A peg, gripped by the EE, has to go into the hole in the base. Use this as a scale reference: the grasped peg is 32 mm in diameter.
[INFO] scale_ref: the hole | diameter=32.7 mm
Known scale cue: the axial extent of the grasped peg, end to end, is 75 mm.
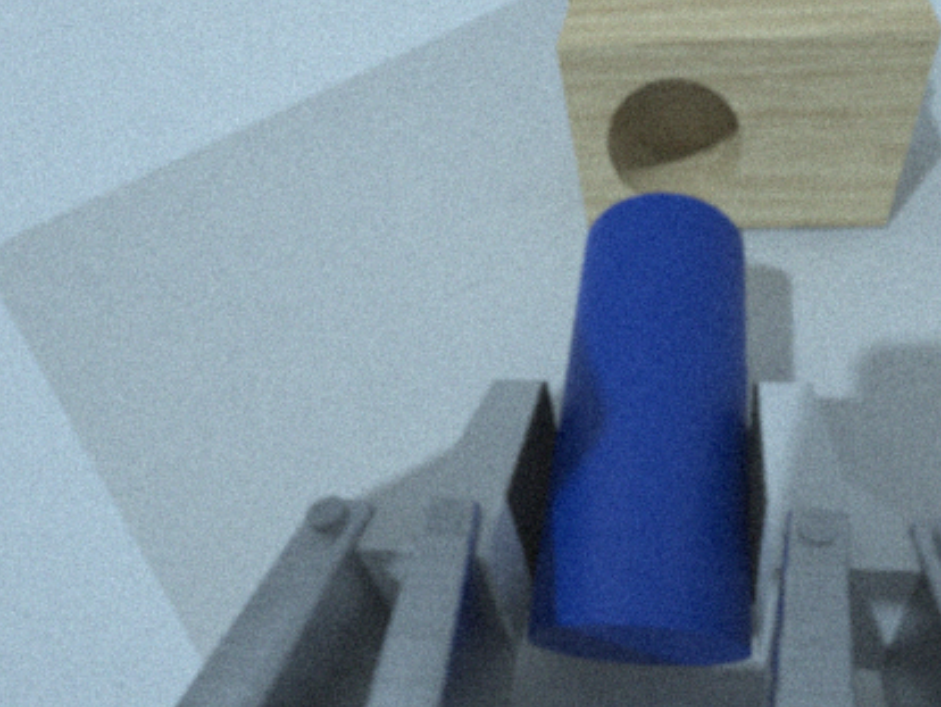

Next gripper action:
Tilt the peg's tail end 5° towards the camera, pivoting on its tip. Move the peg 2.2 mm away from the camera. Then guide it straight in.
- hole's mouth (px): (674, 147)
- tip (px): (664, 257)
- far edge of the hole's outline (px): (669, 205)
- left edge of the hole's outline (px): (607, 142)
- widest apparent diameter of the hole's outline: 135 px
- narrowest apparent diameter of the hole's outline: 126 px
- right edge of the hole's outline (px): (741, 152)
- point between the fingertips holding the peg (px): (652, 435)
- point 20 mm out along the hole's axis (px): (670, 198)
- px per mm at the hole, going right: 4.1
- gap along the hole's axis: 42.2 mm
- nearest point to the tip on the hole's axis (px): (664, 265)
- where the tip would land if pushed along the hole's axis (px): (673, 138)
